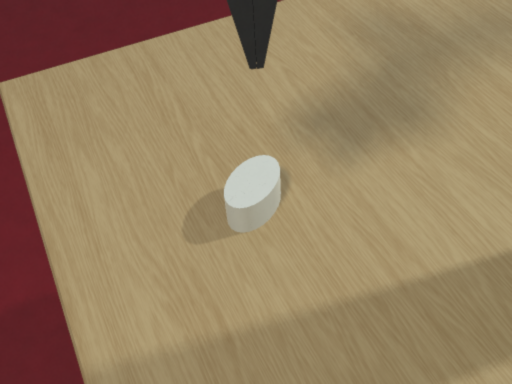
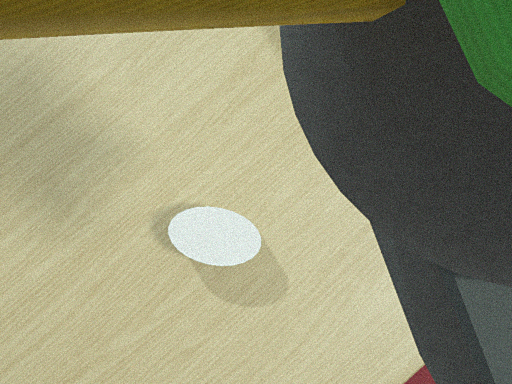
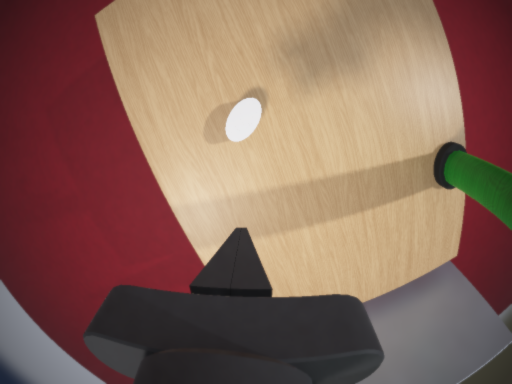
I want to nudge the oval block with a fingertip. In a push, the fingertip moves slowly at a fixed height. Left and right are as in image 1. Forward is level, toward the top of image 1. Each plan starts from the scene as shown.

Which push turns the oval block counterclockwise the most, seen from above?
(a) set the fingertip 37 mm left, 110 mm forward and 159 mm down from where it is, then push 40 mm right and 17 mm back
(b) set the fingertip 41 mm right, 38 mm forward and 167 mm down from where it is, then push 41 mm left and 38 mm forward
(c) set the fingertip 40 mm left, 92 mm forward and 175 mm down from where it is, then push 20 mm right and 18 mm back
(b)

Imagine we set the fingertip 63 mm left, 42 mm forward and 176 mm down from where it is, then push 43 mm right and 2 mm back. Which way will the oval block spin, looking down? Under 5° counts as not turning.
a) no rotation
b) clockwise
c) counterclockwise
c

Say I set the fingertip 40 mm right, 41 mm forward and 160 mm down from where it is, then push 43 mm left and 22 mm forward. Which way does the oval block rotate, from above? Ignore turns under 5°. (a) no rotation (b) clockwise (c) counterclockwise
a
